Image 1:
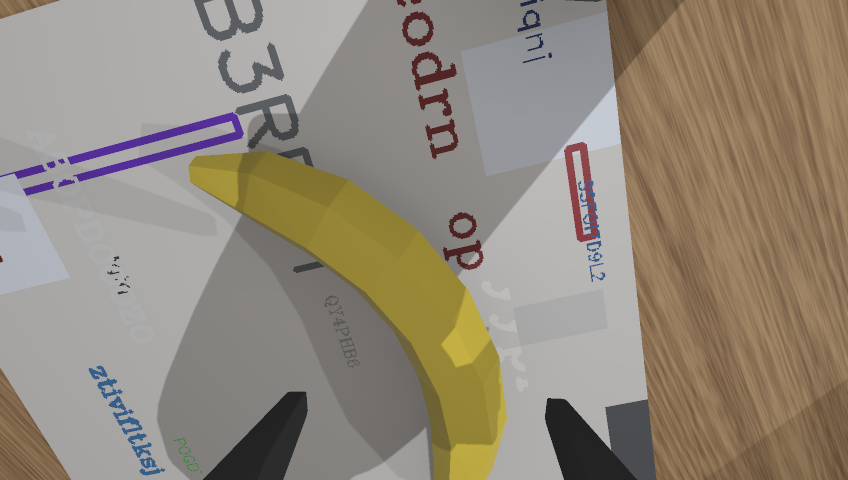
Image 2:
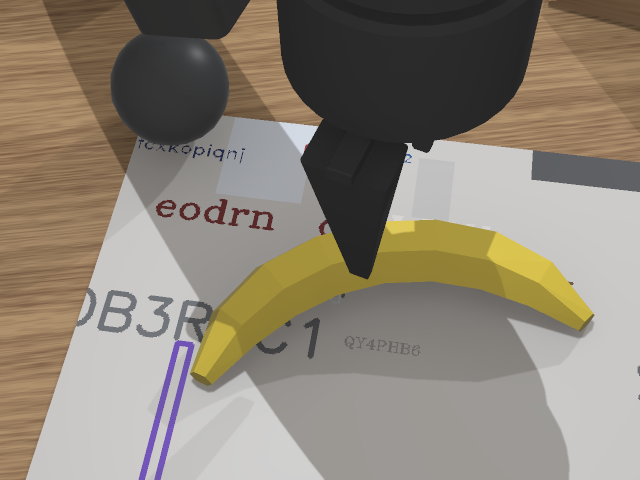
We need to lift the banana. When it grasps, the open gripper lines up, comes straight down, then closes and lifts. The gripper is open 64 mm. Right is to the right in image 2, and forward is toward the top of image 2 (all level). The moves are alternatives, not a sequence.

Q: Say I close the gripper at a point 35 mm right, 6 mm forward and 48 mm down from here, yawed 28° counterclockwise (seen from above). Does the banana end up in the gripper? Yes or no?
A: Yes

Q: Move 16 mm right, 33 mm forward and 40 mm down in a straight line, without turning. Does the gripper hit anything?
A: Yes.
